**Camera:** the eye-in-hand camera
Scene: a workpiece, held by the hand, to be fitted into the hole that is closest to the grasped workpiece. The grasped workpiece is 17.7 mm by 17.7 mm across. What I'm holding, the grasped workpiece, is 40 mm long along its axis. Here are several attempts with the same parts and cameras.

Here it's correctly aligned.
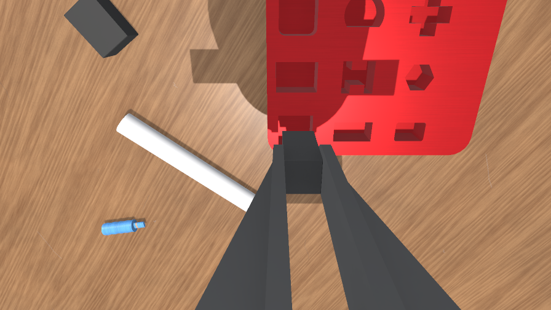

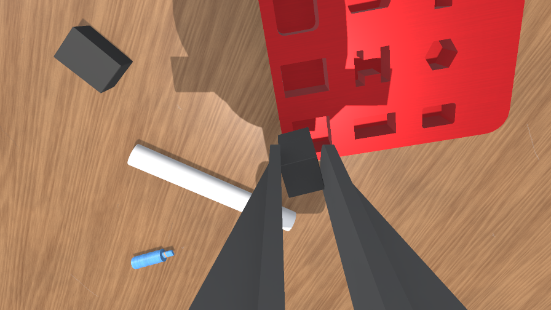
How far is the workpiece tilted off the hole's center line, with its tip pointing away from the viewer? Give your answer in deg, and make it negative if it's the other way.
0.0
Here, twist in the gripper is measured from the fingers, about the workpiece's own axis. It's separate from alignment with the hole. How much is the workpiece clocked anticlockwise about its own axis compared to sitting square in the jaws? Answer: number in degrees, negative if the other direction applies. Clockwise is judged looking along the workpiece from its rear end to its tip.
15.8
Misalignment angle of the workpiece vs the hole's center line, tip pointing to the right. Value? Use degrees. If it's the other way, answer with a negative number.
0.0
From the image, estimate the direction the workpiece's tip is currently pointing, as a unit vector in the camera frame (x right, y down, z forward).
[-0.01, -0.42, 0.91]
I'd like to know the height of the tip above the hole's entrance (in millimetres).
7.4 mm

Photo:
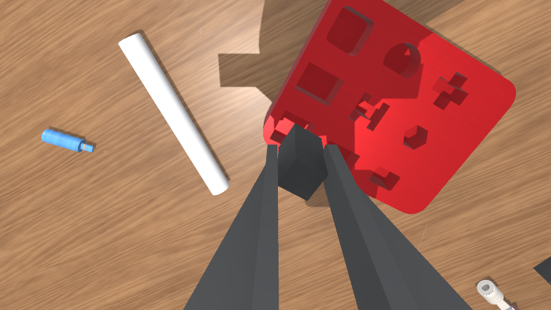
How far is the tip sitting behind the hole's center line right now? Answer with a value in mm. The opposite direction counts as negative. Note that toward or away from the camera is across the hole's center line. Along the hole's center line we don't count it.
-1.9
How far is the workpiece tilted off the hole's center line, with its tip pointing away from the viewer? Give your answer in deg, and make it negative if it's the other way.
-4.3
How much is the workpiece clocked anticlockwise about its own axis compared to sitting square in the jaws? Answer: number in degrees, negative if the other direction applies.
-30.4
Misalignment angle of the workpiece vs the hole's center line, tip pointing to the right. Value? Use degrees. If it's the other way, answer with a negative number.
3.3
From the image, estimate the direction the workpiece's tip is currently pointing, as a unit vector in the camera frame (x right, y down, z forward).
[0.04, -0.47, 0.88]
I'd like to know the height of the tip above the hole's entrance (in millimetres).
25.5 mm

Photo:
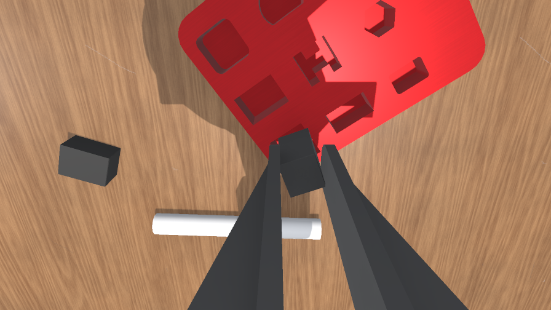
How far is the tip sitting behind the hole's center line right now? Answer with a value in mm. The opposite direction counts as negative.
-2.4
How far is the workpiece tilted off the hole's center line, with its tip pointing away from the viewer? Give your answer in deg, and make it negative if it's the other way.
2.4
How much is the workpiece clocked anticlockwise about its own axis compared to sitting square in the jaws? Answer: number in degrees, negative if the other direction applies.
20.3
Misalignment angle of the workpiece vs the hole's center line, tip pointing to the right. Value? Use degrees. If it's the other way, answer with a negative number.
0.6
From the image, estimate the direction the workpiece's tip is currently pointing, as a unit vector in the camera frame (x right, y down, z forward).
[0.01, -0.37, 0.93]
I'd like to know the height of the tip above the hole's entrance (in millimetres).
4.8 mm

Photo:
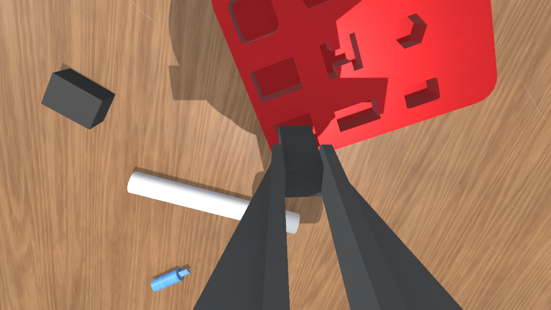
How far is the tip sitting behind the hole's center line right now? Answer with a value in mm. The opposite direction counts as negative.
-1.0
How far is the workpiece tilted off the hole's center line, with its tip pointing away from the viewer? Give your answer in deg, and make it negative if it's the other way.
-10.9
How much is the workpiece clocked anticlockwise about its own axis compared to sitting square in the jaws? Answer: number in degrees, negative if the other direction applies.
-0.3
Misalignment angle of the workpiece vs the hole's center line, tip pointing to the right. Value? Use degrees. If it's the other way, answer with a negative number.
-2.0
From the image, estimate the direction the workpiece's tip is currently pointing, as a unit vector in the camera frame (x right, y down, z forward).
[-0.07, -0.56, 0.83]
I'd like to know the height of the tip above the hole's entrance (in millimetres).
6.6 mm

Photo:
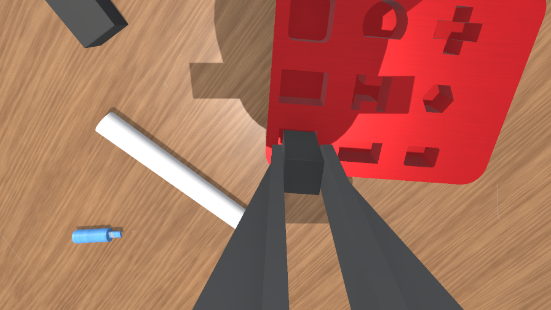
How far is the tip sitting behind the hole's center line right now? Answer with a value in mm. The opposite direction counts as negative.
-1.3
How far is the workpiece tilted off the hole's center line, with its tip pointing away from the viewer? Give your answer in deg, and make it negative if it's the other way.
0.0
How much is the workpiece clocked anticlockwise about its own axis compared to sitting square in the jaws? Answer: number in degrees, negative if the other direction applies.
-4.6
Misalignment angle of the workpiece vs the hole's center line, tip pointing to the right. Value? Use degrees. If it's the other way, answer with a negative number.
0.1
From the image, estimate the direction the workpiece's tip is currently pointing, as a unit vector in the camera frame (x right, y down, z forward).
[0.00, -0.40, 0.92]
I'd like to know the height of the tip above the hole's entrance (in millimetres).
0.2 mm
